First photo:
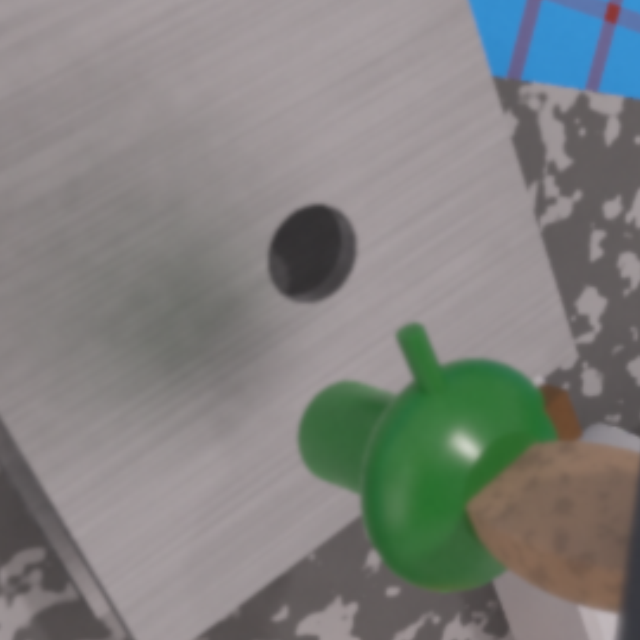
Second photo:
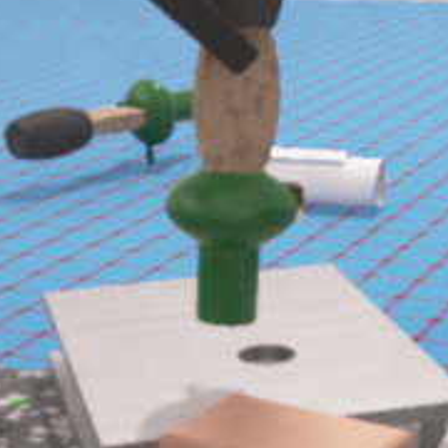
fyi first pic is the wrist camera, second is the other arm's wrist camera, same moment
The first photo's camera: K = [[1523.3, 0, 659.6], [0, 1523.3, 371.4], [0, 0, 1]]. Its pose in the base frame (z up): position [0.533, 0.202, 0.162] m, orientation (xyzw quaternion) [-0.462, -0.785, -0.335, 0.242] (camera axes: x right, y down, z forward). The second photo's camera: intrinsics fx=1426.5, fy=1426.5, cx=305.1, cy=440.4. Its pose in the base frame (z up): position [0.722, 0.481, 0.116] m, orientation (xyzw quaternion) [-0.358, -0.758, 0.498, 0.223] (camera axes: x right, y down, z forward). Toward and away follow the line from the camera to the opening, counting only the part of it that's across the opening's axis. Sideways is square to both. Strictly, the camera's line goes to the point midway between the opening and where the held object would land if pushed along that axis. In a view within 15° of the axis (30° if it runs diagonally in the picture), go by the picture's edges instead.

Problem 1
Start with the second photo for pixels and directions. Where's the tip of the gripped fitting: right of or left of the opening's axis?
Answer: Left
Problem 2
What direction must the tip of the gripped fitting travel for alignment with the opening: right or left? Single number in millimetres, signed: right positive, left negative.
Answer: 7
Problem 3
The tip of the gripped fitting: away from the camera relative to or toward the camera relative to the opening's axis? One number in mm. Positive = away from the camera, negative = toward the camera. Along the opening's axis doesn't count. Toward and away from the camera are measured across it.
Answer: -15
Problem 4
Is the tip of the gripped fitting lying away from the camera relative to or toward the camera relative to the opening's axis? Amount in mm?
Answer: Toward, 15 mm
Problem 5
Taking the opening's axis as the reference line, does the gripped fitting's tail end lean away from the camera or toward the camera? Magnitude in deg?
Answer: Away, 5 degrees
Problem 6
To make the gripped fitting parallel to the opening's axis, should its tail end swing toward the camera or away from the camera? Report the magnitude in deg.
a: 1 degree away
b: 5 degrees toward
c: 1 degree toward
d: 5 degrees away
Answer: b
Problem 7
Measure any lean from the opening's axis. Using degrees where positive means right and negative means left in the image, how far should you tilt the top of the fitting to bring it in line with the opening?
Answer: -5°
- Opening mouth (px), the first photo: (313, 254)
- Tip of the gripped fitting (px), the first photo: (339, 430)
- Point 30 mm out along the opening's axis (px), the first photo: (475, 329)
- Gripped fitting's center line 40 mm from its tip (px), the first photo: (603, 525)
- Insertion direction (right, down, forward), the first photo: [-0.69, -0.30, 0.66]
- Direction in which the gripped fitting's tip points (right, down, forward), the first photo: [-0.74, -0.19, 0.64]
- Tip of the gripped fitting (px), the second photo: (226, 319)
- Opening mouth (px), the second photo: (266, 354)
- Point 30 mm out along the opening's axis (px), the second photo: (261, 204)
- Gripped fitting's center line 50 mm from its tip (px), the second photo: (239, 36)
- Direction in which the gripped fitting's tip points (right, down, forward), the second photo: [-0.06, 0.95, 0.32]
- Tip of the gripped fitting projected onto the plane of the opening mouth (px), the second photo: (228, 383)
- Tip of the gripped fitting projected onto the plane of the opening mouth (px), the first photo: (278, 393)
